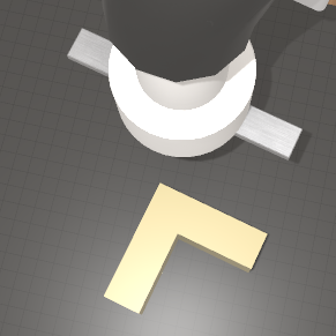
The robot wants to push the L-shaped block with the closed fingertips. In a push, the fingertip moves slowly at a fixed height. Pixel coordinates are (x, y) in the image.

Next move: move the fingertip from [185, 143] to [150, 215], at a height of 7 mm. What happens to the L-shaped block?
It slides, and turns counterclockwise by about 25° (seen from above).

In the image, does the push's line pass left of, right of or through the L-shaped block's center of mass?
Left of it

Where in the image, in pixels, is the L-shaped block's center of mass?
[178, 244]

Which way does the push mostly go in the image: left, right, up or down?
down
